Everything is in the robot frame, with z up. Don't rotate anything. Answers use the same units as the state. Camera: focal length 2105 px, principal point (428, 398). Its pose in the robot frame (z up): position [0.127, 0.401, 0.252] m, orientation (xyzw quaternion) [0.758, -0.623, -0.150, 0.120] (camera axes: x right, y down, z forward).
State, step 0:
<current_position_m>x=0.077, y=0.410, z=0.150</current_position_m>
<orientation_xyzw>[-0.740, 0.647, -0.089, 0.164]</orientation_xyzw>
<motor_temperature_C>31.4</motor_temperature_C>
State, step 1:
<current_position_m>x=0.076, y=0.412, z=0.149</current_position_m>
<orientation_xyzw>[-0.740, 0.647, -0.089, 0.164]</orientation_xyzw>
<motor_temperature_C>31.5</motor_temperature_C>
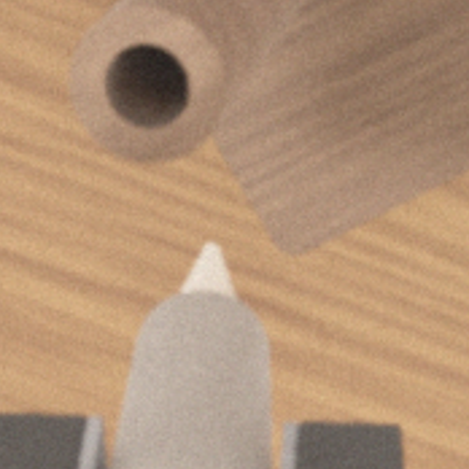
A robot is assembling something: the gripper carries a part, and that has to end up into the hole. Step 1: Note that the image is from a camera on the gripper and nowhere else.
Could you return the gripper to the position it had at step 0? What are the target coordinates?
x=0.077, y=0.410, z=0.150
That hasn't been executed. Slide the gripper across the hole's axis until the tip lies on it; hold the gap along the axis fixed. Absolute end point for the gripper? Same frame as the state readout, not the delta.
x=0.088, y=0.420, z=0.149
